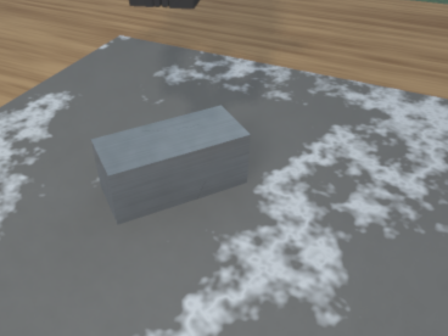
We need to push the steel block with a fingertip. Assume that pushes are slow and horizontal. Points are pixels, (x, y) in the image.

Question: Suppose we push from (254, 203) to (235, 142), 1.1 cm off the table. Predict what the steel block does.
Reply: It slides, and turns counterclockwise by about 35° (seen from above).

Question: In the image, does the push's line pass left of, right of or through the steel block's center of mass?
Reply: Right of it

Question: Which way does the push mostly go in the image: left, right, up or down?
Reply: up
